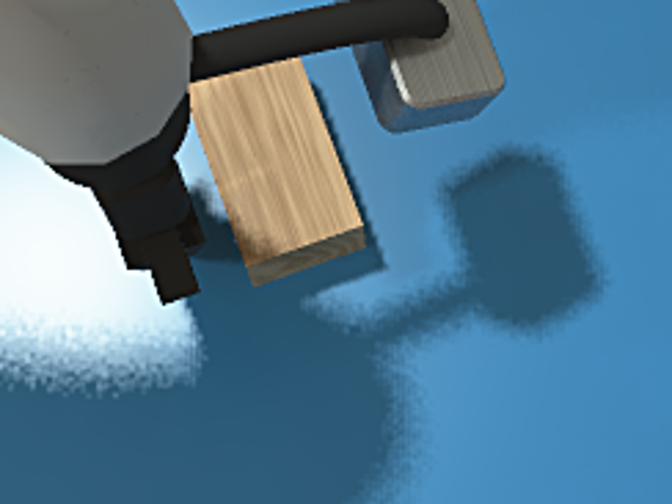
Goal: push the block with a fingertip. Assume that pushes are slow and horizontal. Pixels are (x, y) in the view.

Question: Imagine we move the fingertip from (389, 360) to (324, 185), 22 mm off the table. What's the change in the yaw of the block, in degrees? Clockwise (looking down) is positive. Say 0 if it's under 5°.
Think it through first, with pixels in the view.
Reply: In the view, it goes mostly up.
The center of mass is at (273, 166). Projected to the push's height, it's at (272, 161).
The push's line passes right of the center of mass.
Pushing up, right of the center of mass, turns it counterclockwise.
Answer: -14
